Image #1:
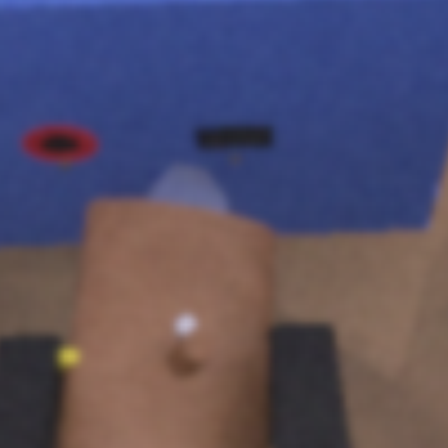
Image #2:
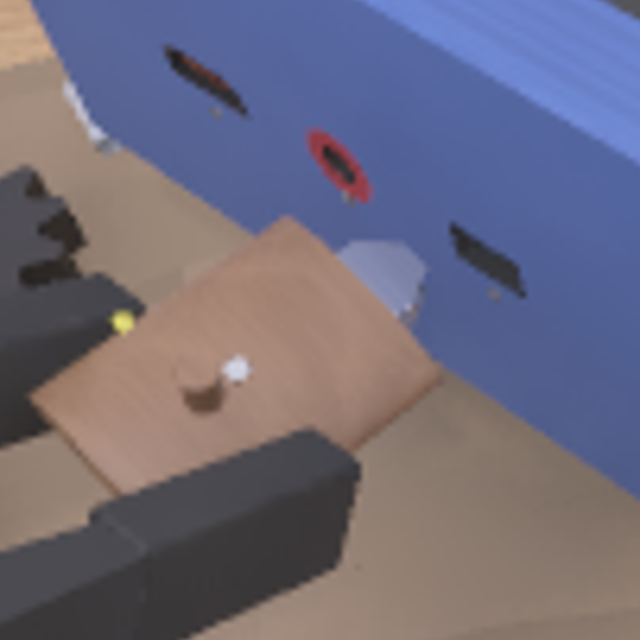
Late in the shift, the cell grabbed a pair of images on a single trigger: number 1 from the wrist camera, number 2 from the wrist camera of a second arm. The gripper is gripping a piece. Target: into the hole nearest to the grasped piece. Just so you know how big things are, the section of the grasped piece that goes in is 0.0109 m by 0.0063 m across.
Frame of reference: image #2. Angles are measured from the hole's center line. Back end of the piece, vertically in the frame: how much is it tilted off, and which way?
3°, up
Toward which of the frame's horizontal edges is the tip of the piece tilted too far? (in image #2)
Toward the bottom edge
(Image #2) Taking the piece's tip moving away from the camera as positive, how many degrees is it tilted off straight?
-3°
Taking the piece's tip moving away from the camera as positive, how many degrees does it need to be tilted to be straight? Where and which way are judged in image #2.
3°
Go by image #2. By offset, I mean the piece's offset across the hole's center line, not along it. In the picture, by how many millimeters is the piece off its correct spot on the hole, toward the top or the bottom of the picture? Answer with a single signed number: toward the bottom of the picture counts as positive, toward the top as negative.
-6 mm
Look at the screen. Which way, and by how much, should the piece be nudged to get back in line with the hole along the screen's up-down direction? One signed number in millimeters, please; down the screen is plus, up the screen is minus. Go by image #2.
+6 mm
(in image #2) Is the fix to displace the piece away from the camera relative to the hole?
No
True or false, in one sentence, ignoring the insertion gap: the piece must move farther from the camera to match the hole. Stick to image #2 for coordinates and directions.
False, it must not move farther from the camera.
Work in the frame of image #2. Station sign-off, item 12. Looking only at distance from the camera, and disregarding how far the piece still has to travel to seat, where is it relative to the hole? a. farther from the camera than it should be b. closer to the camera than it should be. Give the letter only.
a
